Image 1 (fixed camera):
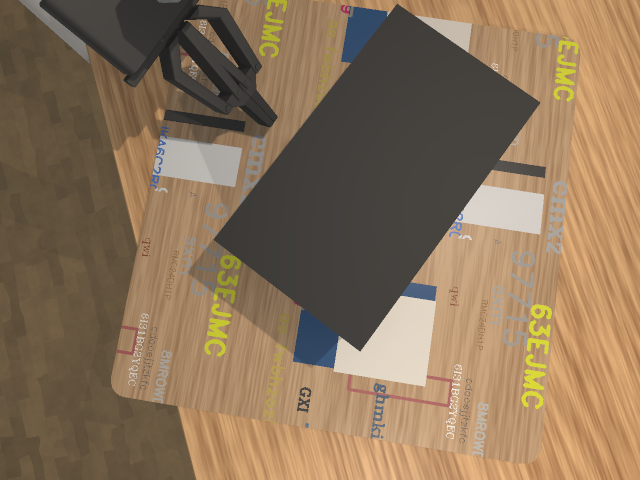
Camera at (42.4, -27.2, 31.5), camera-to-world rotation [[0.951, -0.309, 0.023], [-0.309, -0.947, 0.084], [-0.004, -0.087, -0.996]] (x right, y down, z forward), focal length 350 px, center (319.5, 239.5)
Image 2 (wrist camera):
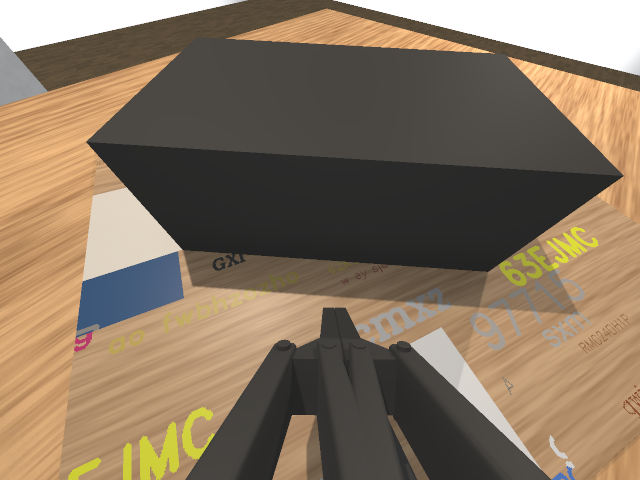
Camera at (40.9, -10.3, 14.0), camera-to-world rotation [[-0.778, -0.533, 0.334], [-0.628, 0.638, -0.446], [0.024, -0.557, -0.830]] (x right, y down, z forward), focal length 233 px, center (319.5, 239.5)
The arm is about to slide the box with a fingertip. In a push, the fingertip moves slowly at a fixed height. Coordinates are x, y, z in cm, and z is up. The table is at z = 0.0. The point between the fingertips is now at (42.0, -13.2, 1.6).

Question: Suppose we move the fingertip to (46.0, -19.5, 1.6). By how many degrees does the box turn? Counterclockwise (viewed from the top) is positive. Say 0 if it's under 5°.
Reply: 0

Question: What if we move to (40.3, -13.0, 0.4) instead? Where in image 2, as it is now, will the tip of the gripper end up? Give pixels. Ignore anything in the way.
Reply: (354, 356)
